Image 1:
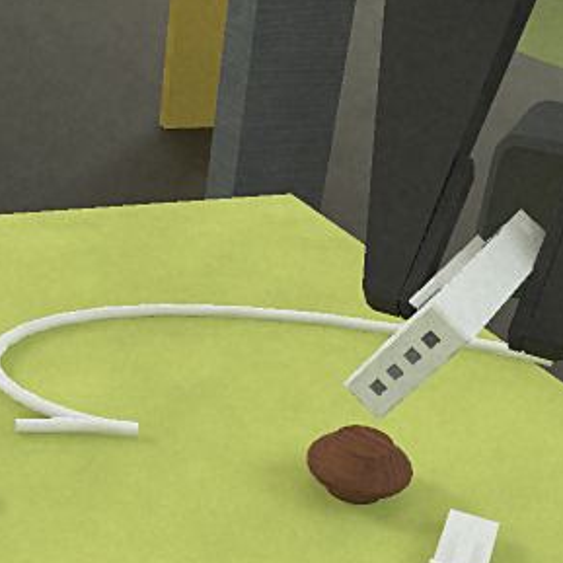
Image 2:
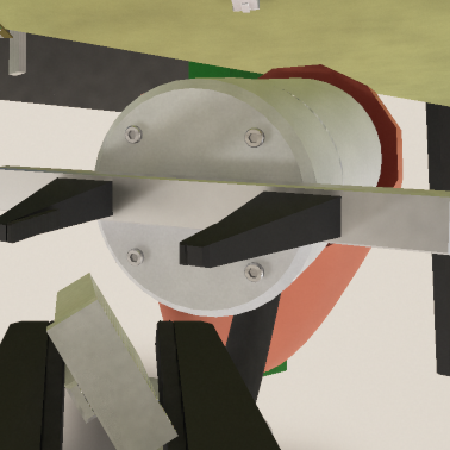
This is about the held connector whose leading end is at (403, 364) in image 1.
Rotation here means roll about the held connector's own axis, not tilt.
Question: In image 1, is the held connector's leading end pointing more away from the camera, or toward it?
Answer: Toward
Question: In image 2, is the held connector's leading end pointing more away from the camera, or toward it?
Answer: Away
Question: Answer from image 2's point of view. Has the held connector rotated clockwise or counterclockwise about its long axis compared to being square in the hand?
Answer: Counterclockwise
